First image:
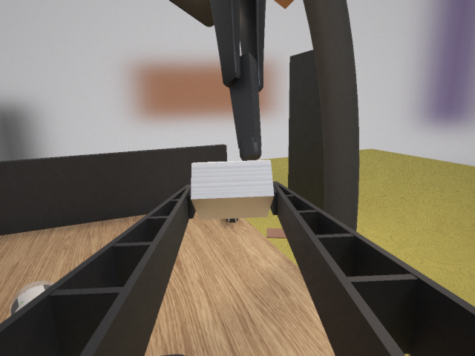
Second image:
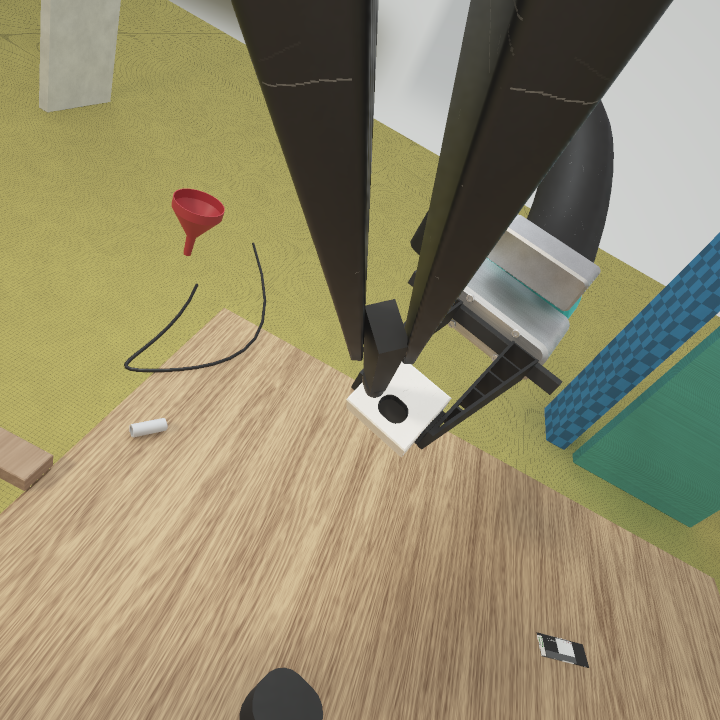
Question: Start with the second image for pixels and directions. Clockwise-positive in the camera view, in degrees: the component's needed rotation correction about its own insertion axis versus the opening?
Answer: -33°

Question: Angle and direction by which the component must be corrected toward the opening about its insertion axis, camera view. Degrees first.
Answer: 33° counterclockwise

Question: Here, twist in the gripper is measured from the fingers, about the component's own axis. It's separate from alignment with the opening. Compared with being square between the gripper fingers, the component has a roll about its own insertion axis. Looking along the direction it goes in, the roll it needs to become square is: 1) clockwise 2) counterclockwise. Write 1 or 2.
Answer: 1

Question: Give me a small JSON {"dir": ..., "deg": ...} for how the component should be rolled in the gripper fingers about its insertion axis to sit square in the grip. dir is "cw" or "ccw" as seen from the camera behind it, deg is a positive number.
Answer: {"dir": "cw", "deg": 19}

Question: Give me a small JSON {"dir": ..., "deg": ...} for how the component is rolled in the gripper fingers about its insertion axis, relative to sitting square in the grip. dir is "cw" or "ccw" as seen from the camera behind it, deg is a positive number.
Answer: {"dir": "ccw", "deg": 19}

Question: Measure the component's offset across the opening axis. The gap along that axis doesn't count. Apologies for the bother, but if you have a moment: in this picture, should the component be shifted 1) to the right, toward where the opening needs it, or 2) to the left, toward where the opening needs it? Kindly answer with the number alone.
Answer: 1

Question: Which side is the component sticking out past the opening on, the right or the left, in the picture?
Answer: left

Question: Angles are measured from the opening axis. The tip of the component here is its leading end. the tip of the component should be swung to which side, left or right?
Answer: right

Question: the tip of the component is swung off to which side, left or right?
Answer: left

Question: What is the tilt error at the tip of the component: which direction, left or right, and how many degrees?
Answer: Left, 2°

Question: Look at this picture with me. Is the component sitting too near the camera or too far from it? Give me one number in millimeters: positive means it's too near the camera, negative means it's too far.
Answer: -4.9 mm

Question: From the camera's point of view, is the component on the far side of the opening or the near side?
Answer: The far side
